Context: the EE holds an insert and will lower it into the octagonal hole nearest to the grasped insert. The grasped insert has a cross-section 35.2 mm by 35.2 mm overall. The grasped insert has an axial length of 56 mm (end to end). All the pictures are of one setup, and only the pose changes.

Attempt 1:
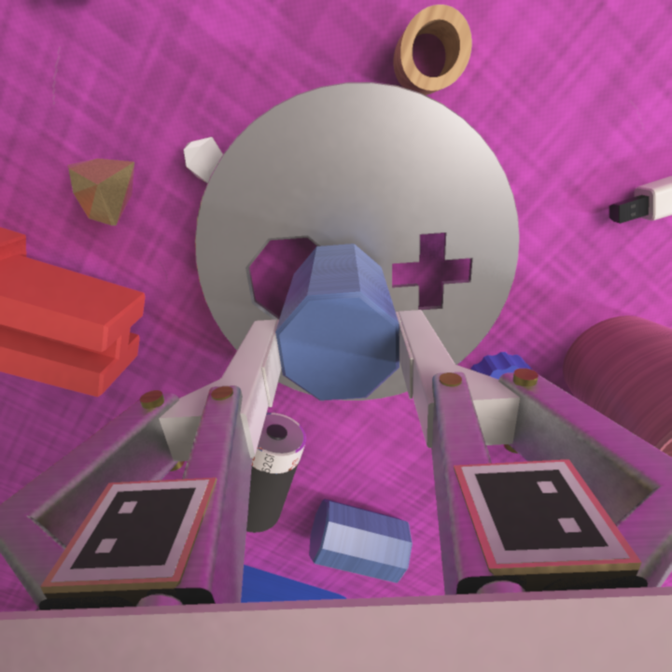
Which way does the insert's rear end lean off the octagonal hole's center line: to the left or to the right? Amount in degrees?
0 deg
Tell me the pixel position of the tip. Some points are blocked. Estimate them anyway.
[338, 286]
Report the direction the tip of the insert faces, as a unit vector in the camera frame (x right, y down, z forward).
[0.01, -0.45, 0.89]

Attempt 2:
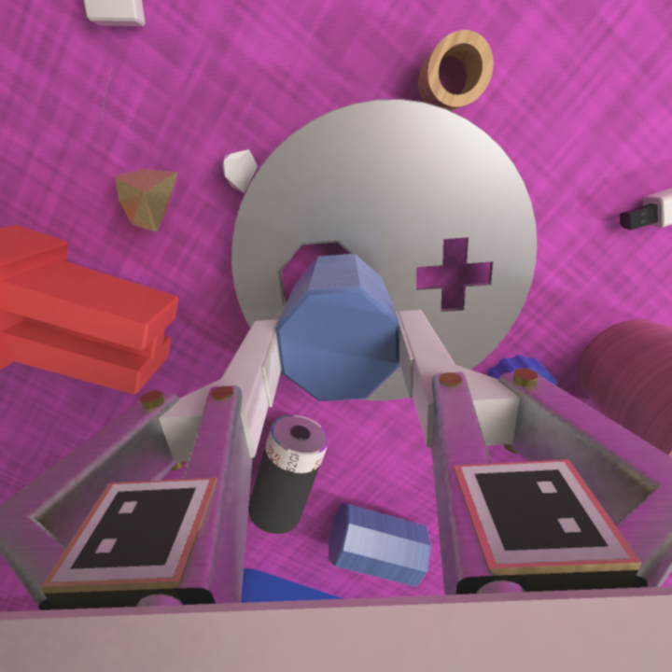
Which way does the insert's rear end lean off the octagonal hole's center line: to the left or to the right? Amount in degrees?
Left, 1 deg
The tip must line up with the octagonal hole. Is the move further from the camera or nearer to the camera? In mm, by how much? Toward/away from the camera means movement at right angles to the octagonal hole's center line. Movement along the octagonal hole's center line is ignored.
Nearer, 0.6 mm
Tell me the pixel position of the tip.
[339, 296]
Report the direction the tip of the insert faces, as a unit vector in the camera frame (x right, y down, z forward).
[0.01, -0.36, 0.93]

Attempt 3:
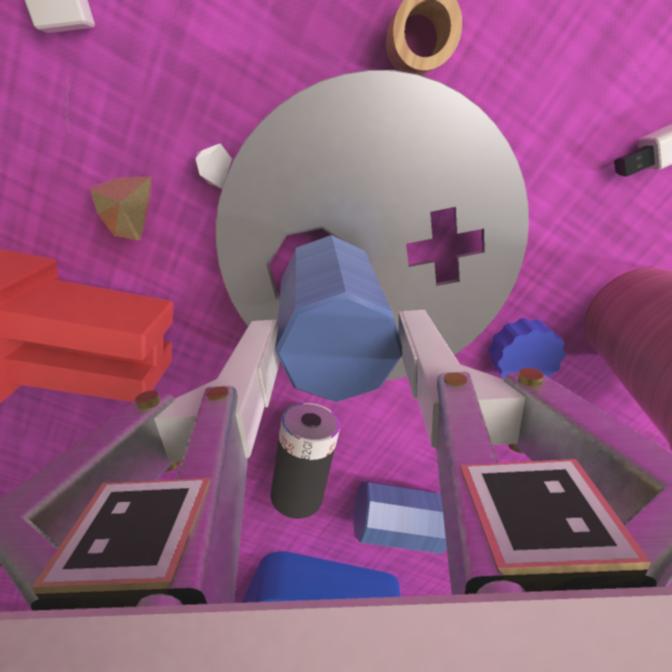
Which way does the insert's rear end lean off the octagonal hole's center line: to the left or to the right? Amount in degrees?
Right, 4 deg
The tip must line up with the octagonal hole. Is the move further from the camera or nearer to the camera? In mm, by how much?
Further, 1.8 mm
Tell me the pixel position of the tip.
[328, 280]
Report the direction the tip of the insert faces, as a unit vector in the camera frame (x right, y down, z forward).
[-0.08, -0.50, 0.86]

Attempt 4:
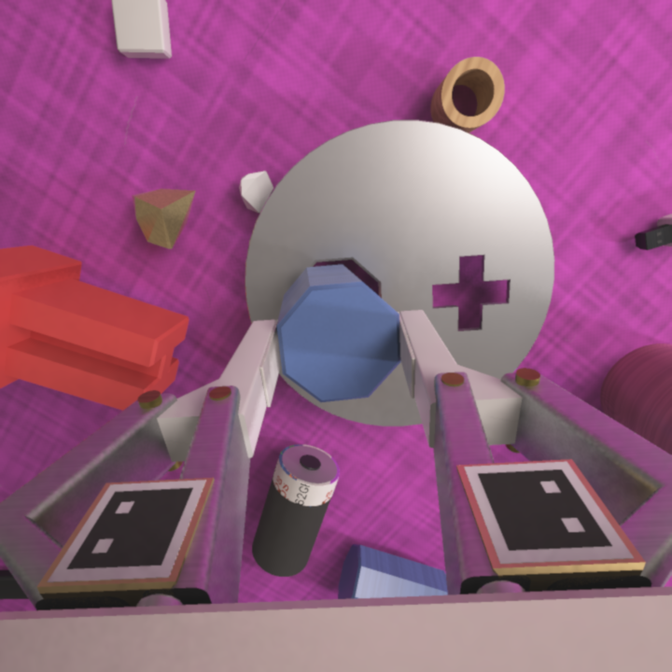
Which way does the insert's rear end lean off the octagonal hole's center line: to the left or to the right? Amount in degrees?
Right, 6 deg
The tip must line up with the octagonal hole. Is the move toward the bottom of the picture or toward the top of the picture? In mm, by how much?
Up, 0.3 mm
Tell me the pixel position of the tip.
[327, 307]
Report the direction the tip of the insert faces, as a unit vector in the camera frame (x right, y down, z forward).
[-0.09, -0.26, 0.96]

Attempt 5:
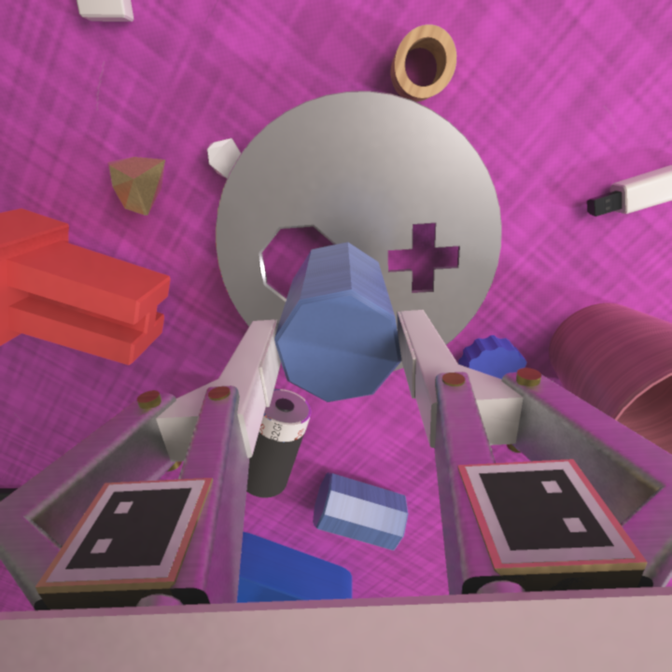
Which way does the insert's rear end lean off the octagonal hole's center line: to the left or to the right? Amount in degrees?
Right, 2 deg
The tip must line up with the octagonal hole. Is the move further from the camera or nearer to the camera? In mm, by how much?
Further, 5.3 mm
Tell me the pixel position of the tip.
[338, 286]
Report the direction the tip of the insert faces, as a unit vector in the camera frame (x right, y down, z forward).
[0.01, -0.45, 0.89]

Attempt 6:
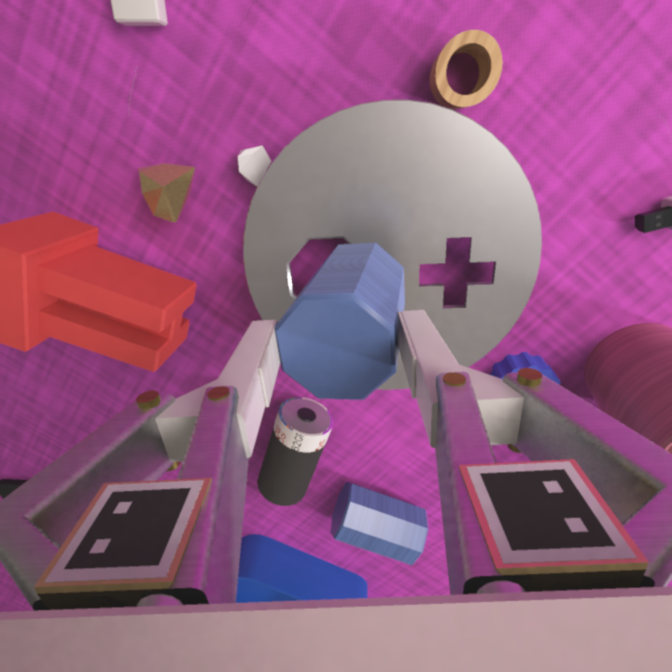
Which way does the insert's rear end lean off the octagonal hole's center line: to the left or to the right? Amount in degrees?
Left, 5 deg
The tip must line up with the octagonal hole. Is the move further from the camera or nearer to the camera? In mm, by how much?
Further, 8.1 mm
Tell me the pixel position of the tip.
[361, 285]
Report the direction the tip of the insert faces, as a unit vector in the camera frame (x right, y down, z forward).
[0.20, -0.46, 0.87]

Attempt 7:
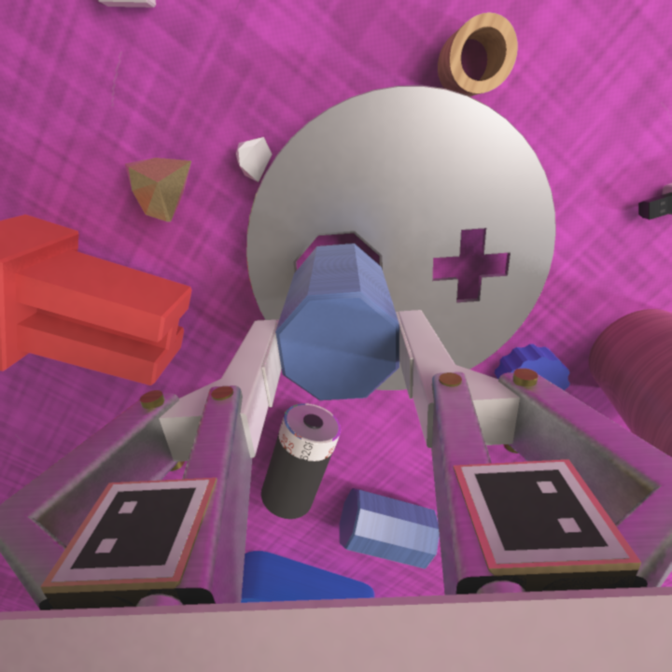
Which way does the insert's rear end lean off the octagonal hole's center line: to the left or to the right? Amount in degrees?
0 deg
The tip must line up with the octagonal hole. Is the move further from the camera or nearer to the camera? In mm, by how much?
0.0 mm
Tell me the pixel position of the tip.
[338, 286]
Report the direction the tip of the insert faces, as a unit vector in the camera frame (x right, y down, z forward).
[0.01, -0.45, 0.89]

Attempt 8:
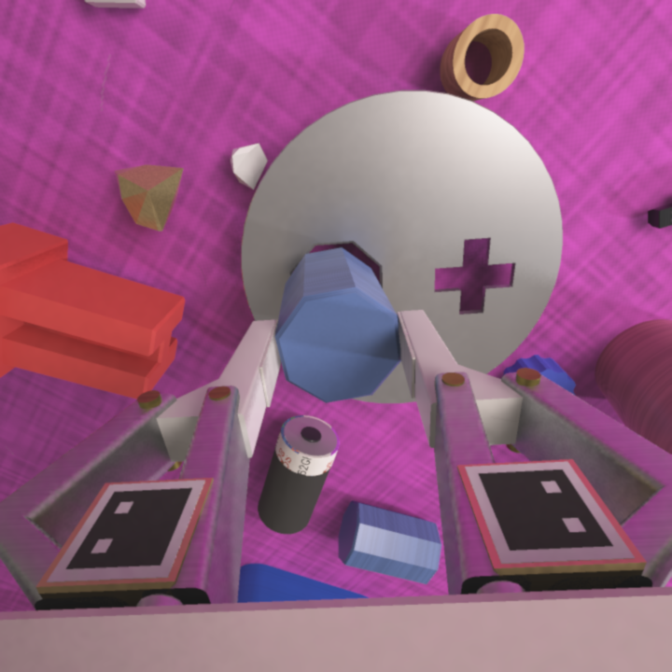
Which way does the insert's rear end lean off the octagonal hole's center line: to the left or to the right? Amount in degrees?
Right, 4 deg
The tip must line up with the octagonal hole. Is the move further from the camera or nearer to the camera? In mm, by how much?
Nearer, 0.2 mm
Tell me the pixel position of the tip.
[330, 291]
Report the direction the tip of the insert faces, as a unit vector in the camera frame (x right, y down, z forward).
[-0.06, -0.40, 0.91]
